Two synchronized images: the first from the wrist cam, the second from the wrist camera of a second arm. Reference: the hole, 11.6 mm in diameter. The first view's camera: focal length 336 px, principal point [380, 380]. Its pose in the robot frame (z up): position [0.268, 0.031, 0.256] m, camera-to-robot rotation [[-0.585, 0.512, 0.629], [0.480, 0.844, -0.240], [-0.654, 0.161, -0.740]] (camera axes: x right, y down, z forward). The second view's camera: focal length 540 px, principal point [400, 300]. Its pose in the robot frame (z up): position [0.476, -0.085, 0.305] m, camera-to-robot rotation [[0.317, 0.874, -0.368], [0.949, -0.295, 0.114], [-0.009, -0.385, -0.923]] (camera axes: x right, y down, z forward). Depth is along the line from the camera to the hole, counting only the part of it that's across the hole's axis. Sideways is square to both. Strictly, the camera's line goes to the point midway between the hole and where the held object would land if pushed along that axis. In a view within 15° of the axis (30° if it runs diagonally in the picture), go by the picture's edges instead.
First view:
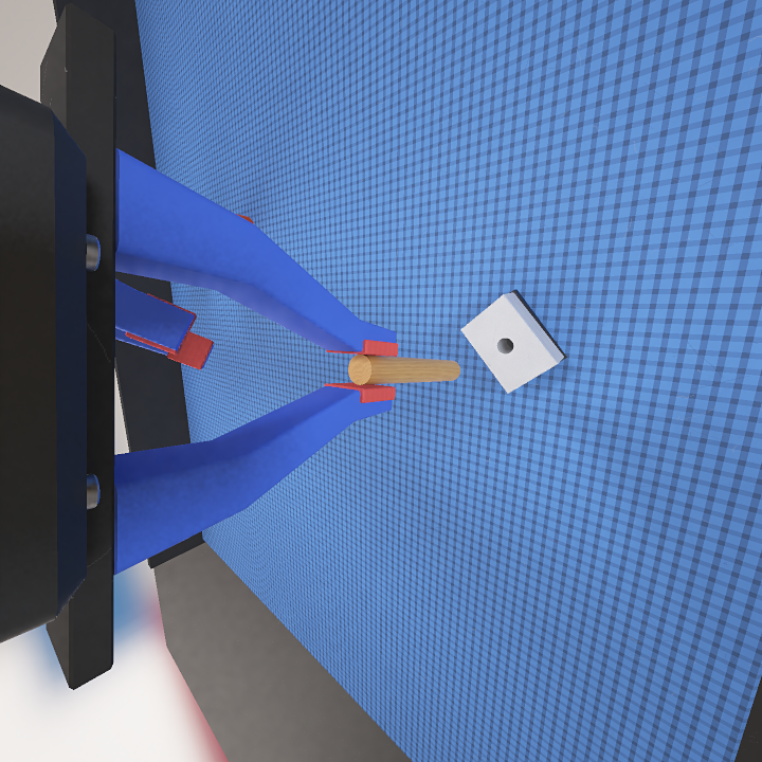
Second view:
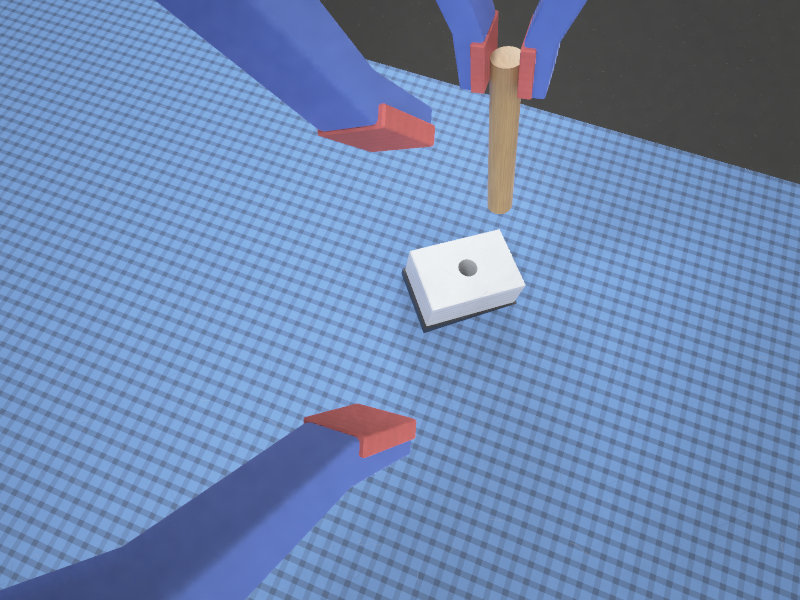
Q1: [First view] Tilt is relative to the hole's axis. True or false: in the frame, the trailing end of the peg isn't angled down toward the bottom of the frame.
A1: True
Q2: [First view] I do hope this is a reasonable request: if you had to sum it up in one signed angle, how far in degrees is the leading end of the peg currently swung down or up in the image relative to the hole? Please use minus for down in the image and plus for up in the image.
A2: -12°
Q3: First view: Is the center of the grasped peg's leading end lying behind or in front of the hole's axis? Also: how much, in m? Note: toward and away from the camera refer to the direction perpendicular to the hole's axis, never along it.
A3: 0.0062 m behind
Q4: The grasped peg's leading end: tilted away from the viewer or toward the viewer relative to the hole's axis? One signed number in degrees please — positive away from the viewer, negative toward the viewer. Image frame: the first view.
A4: +7
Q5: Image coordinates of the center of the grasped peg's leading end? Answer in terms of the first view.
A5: [450, 370]
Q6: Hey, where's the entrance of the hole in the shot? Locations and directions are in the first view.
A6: [505, 345]
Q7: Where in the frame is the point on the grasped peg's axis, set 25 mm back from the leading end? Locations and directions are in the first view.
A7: [429, 370]
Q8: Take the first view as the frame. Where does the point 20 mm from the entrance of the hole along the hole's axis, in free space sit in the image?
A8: [495, 351]
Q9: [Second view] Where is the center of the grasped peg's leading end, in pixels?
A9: [499, 204]
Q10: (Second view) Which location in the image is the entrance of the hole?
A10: [467, 267]
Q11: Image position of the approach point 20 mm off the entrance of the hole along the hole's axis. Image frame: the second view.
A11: [475, 250]
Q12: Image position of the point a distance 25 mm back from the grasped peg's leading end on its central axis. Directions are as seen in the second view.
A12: [501, 166]
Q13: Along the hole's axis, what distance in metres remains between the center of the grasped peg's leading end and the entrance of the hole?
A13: 0.0746 m
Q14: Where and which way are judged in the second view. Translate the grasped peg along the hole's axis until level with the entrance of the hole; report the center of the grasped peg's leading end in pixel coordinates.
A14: [465, 277]
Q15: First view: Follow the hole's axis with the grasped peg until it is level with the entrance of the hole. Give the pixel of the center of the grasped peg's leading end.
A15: [495, 346]
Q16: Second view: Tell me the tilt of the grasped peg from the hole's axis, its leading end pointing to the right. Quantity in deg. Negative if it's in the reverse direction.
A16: +14
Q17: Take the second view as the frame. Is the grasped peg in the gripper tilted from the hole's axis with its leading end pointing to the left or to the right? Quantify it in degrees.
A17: 14° right
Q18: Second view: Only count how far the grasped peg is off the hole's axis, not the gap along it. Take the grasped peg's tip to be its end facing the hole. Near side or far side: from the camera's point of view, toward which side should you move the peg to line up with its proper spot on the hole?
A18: Far side
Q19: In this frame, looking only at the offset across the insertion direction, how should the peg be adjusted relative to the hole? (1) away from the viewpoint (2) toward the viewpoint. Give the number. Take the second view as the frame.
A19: 1
